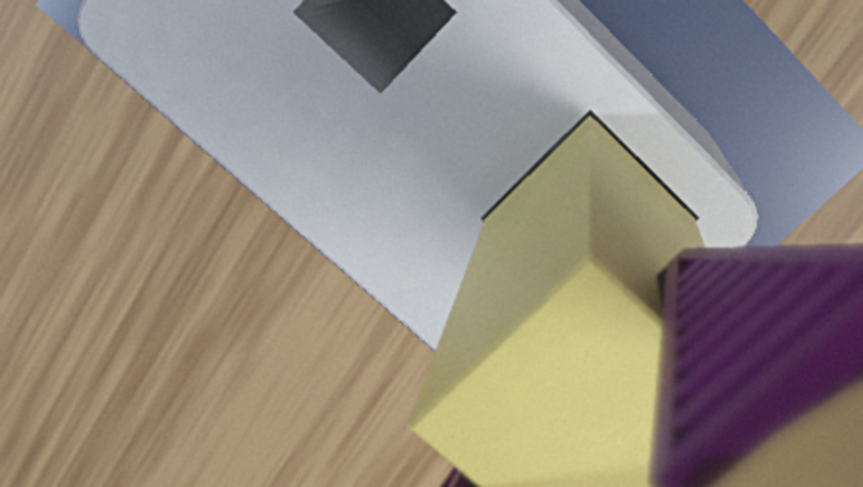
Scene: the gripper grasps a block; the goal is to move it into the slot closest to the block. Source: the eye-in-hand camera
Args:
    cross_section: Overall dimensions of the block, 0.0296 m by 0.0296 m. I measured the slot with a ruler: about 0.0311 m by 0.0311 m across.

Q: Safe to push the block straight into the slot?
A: Yes. It's lined up and straight, so guide it straight in.
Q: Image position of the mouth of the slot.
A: (590, 218)
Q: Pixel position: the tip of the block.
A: (590, 218)
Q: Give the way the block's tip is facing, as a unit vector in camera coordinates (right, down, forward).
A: [0.00, -0.29, 0.96]
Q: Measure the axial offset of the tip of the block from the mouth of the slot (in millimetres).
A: 0.2 mm
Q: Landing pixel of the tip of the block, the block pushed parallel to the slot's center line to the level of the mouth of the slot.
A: (590, 218)
